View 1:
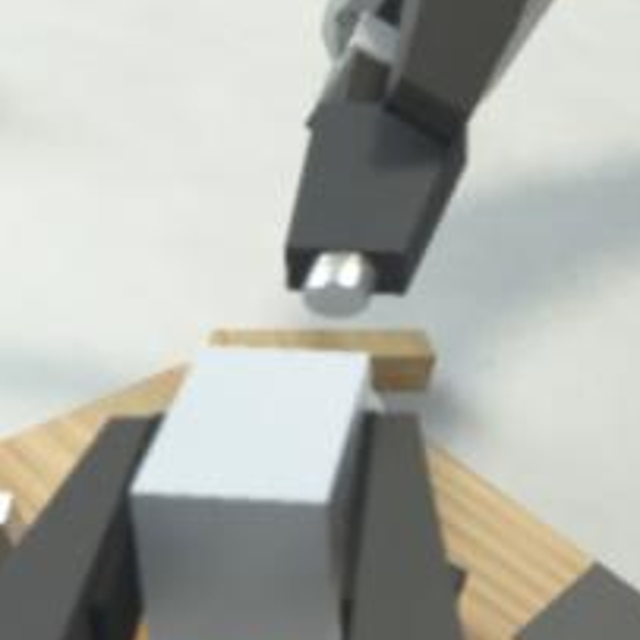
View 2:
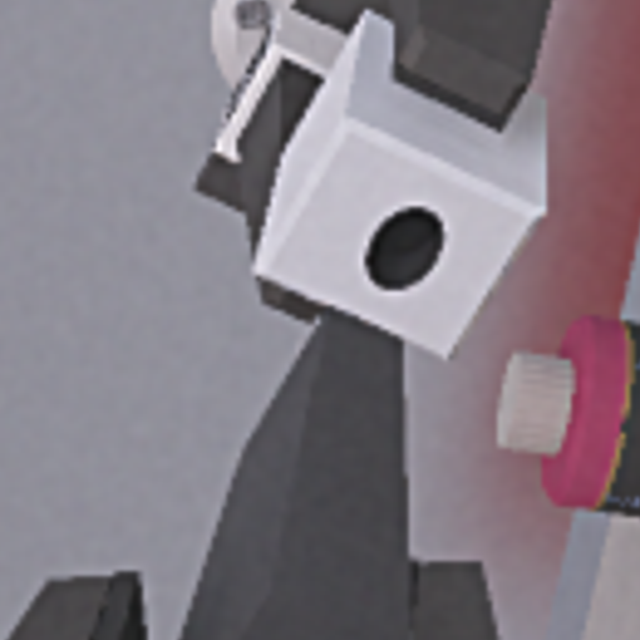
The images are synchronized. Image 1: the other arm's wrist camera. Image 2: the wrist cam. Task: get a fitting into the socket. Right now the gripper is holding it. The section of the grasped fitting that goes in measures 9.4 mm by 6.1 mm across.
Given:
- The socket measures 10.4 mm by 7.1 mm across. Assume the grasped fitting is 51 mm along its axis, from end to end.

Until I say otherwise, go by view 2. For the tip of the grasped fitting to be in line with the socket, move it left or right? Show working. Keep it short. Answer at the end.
Tip at [330, 349], socket at [404, 249]
Gap along the axis ≈ 19.6 mm
Pushed straight in, it lands at [349, 240]
Its miss has a component of 55.9 px left
Scale that way ≈ 10.07 px/mm
Offset = 55.9 / 10.07 = 5.6 mm
So: Right
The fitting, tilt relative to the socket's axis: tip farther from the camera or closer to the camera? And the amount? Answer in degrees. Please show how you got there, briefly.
Tip at [330, 349]
30 mm back along its center line: [291, 562]
If it were straight, that would be at [292, 563]
The difference has a component of 1.0 px closer to the camera
At about 10.57 px/mm, that's 1.0 / 10.57 = 0.1 mm
Its back end leans asin(0.1 / 30) = 0° that way
So: 0°
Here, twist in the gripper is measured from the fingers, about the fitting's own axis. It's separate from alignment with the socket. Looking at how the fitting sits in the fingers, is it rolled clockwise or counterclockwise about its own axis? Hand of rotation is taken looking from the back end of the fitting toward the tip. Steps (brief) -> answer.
Across its tip, its midline runs from [301, 336] to [358, 362]
Square in the fingers, that would run from [298, 350] to [361, 348]
So it's rolled about 31° clockwise
So: Clockwise
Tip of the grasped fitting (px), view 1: [335, 300]
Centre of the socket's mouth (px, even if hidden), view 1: [291, 425]
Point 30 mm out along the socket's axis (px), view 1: [338, 290]
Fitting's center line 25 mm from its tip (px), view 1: [366, 208]
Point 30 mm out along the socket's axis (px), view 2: [382, 425]
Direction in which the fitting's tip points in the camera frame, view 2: [-0.06, -0.35, 0.93]
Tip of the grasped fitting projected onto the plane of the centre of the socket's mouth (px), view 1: [303, 390]
